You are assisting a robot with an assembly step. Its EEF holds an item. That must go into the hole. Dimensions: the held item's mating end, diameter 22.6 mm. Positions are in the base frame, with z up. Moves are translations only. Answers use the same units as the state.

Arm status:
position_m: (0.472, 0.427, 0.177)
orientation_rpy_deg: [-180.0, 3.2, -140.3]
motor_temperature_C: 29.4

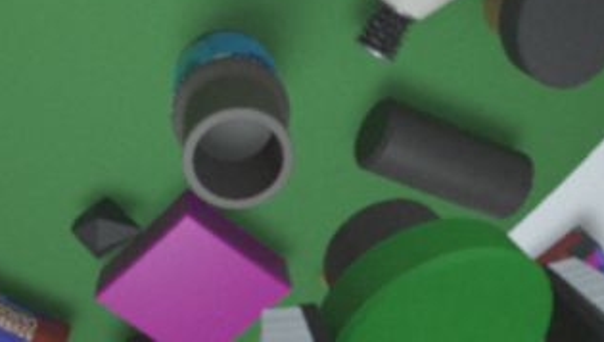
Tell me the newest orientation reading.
[-180.0, 3.2, -140.3]
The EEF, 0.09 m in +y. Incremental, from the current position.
(0.000, 0.090, 0.000)
